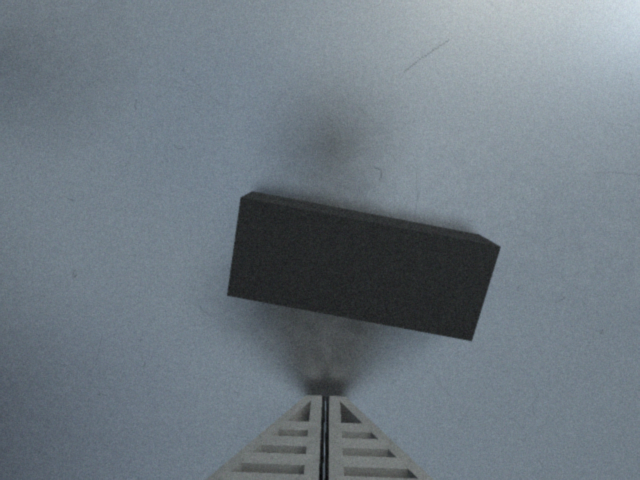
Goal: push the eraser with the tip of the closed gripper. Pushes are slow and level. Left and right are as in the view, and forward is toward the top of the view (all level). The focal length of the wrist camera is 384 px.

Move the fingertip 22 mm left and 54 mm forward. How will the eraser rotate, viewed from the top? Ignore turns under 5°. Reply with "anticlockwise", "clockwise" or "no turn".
clockwise
